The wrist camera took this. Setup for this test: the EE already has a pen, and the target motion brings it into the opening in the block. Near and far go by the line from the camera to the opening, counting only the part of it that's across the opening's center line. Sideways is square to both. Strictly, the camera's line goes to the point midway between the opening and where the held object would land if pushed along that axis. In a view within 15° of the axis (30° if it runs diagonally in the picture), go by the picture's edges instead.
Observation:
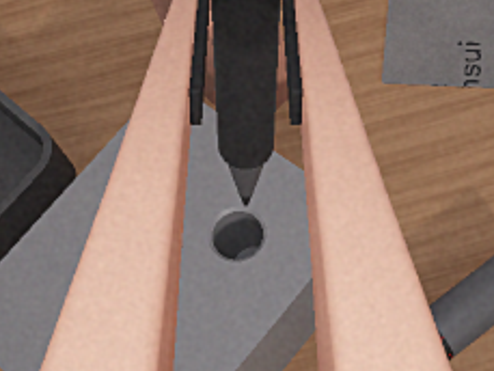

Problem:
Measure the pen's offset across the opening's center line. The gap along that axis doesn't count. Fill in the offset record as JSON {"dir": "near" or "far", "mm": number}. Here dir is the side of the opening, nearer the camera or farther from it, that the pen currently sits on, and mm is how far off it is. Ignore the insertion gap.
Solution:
{"dir": "near", "mm": 5}
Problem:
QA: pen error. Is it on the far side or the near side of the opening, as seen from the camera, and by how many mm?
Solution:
Near side, 5 mm
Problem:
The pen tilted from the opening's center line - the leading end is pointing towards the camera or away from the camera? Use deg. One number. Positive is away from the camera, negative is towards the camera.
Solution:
-1
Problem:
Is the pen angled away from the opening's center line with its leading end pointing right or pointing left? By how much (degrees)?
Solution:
left, 11°
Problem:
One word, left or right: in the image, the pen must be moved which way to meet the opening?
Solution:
left
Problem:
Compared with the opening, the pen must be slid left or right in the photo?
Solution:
Left
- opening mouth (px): (237, 233)
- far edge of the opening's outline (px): (226, 212)
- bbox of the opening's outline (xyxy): [211, 209, 262, 258]
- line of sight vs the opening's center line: 22°
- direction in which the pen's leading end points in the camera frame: [0.00, 0.65, 0.76]
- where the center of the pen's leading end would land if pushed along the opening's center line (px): (263, 243)
